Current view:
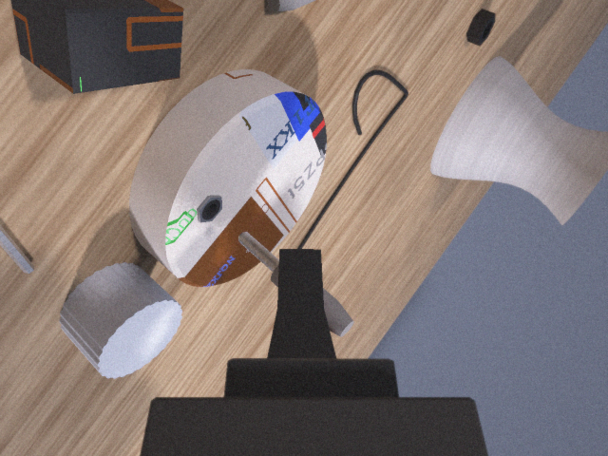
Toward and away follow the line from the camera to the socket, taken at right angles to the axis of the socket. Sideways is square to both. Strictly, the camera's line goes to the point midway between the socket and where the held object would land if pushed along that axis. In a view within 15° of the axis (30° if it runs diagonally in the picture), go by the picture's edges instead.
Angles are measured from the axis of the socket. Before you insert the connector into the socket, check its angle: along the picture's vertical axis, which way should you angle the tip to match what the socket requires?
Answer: Down

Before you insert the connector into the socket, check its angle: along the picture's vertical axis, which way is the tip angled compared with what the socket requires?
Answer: Up

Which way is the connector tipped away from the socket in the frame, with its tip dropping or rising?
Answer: rising

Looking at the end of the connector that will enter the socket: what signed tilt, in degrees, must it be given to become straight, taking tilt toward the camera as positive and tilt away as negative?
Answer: 2°

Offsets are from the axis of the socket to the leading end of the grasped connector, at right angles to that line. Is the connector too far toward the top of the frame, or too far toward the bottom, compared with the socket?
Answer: Too far toward the bottom

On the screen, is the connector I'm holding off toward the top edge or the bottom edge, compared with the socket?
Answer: bottom
